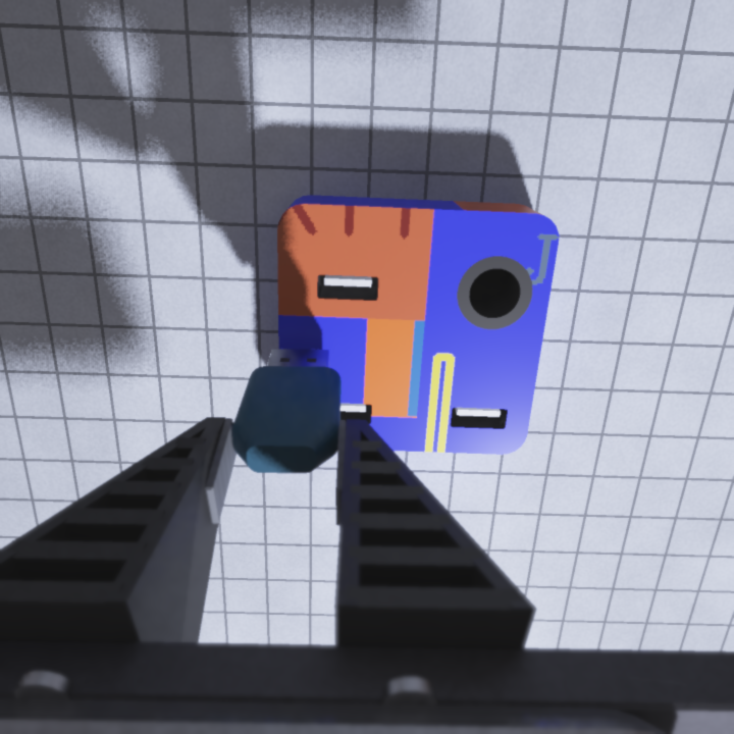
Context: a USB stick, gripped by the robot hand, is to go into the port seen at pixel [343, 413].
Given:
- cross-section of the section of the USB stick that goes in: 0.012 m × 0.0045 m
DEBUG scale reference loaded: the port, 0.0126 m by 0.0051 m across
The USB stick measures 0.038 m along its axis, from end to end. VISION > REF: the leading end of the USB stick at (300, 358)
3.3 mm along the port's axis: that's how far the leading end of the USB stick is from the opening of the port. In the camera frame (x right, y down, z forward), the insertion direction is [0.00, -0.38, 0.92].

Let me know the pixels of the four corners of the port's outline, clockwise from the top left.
(315, 402), (372, 404), (371, 424), (315, 422)
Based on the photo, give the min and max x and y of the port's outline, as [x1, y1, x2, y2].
[315, 402, 372, 424]
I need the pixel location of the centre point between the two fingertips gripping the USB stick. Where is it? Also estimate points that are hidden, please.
(287, 435)
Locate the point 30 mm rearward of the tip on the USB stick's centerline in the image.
(286, 433)
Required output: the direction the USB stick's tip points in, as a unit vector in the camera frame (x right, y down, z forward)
[-0.01, -0.43, 0.90]
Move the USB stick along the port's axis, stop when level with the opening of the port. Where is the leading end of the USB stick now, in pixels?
(302, 353)
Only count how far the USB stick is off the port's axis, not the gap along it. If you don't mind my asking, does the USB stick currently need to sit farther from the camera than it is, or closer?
farther
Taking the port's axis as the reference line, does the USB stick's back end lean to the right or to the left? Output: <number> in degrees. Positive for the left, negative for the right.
-1
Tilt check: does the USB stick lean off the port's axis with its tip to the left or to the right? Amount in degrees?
Left, 1 deg
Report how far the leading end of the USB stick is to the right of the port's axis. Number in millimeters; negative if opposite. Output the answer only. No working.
-11
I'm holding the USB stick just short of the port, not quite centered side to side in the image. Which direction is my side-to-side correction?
Rightward.
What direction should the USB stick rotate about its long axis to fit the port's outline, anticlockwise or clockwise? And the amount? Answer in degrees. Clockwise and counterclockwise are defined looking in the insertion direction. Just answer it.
Clockwise, 1 deg
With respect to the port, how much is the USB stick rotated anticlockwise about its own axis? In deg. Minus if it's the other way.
1
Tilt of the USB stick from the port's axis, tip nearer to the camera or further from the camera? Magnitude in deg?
Nearer, 3 deg
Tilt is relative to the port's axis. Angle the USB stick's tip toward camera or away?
away
